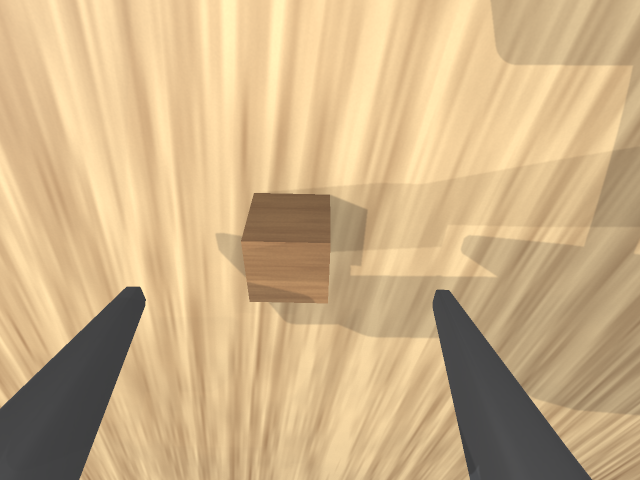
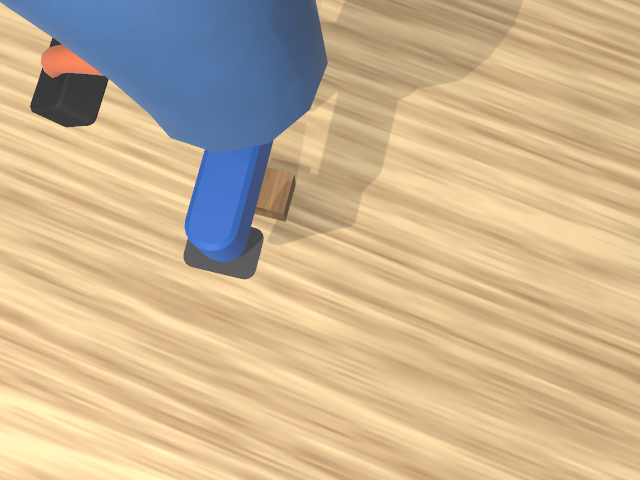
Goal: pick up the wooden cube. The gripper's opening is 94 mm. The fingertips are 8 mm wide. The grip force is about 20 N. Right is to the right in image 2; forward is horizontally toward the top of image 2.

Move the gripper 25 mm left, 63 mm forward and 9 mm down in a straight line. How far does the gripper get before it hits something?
All the way
